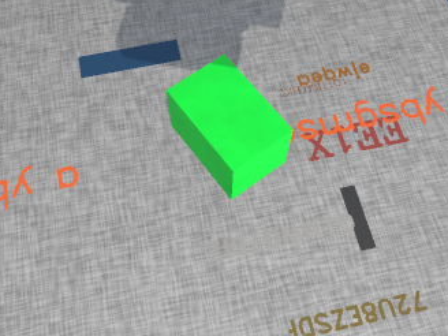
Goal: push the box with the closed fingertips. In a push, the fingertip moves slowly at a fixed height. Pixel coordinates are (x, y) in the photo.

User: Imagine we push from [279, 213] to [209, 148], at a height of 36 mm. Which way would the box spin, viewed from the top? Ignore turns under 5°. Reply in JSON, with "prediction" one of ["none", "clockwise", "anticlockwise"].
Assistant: {"prediction": "clockwise"}
